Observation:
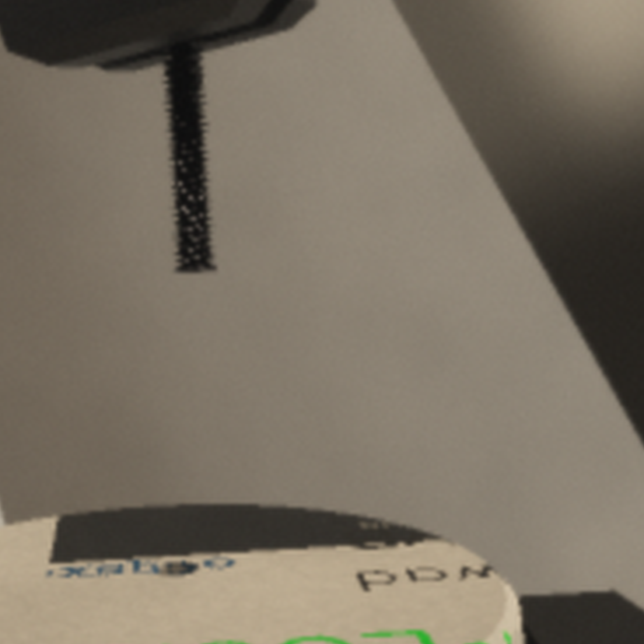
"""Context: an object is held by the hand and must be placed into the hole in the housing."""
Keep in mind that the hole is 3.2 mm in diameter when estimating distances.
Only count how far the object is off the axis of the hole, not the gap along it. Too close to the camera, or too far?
Too close.
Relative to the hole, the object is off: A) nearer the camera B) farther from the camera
A
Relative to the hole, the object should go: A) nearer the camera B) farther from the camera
B
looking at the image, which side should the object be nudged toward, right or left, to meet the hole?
left
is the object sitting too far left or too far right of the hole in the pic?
too far right
